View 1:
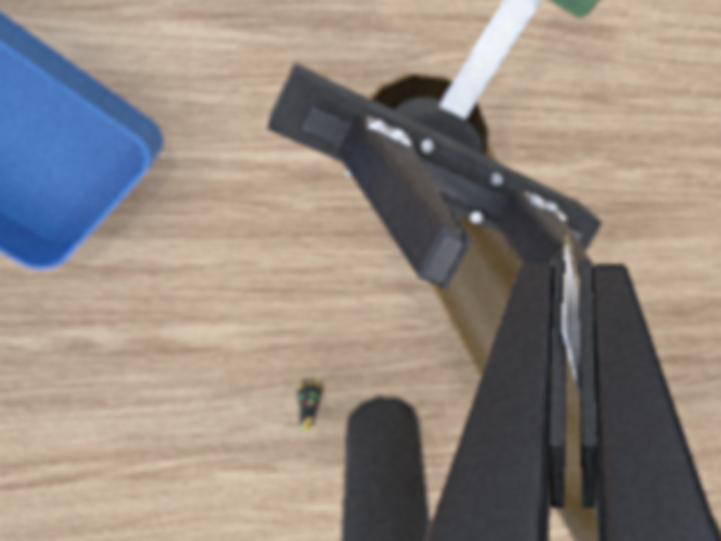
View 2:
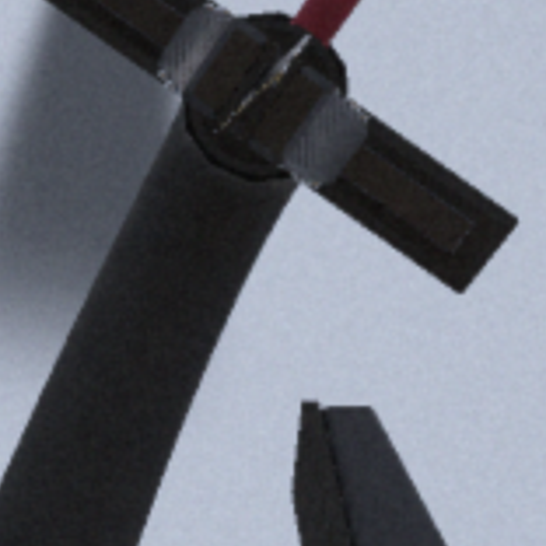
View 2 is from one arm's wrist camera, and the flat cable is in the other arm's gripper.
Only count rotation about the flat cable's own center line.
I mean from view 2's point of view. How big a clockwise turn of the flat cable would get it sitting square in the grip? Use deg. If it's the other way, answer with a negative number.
-12
